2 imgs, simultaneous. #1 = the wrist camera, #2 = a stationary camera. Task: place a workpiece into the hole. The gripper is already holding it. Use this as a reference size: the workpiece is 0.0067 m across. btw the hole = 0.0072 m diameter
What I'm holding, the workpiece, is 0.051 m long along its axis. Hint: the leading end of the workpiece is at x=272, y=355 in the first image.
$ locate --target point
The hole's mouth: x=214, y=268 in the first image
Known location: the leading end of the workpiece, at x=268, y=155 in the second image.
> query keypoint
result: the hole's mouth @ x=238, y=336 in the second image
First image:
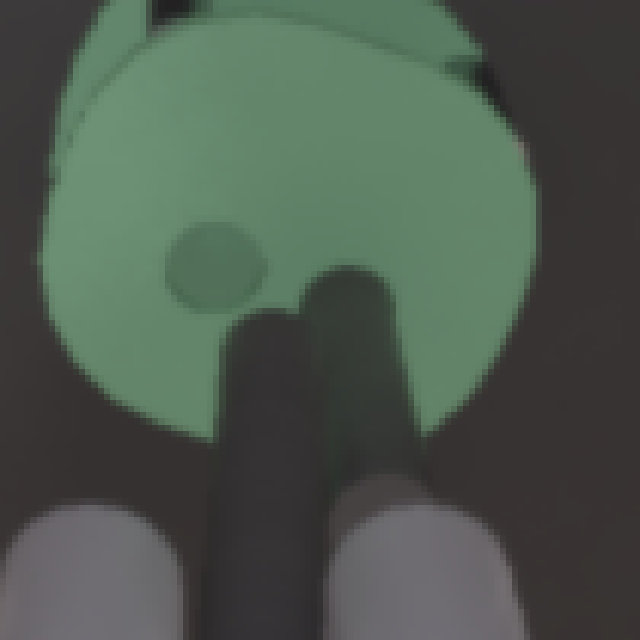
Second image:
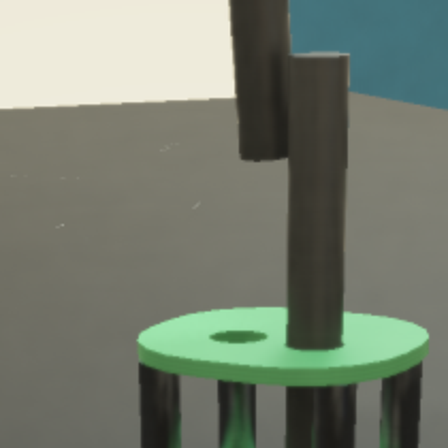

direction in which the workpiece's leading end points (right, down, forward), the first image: [0.06, -0.60, 0.80]
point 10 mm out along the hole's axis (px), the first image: x=217, y=325
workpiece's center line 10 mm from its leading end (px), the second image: x=262, y=62
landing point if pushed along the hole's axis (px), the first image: x=260, y=233
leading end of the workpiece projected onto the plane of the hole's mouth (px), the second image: x=267, y=332

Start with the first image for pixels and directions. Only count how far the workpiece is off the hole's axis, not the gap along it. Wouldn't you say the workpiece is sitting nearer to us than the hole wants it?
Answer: Yes
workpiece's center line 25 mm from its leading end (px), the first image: x=263, y=586
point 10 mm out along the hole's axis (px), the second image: x=238, y=251

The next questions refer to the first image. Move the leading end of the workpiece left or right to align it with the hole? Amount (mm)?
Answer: left, 3.5 mm

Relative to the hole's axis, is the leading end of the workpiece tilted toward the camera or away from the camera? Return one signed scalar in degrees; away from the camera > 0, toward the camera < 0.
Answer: -4

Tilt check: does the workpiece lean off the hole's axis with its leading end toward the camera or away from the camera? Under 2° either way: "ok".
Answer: toward

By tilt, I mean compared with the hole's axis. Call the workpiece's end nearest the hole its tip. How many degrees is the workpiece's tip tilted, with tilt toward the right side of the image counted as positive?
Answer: 4°

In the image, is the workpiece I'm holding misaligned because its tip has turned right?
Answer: Yes
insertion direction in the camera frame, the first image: [0.00, -0.54, 0.84]
